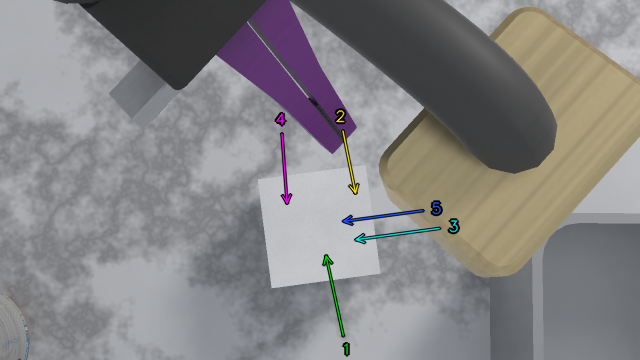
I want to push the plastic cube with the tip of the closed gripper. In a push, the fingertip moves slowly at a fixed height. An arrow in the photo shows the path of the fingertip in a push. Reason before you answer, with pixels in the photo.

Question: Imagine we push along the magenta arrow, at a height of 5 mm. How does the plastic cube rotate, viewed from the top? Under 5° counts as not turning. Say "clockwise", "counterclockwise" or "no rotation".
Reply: Center of mass: (318, 225)
Path: (281, 133) to (287, 203)
Looking along the push, its line passes 20 mm right of the center of mass.
Pushing on the right turns it counterclockwise.
Answer: counterclockwise
